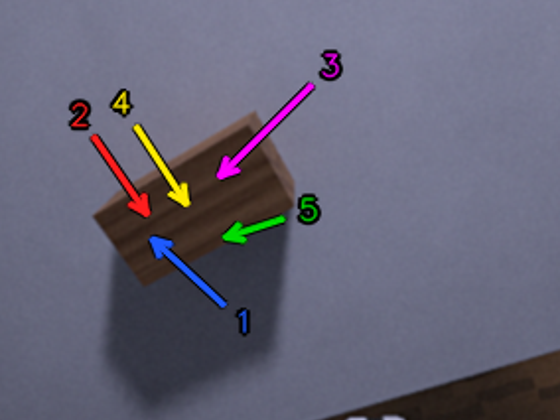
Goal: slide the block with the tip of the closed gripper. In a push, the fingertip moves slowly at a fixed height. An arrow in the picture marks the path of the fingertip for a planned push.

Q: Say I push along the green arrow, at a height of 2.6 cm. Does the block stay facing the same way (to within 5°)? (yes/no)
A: yes
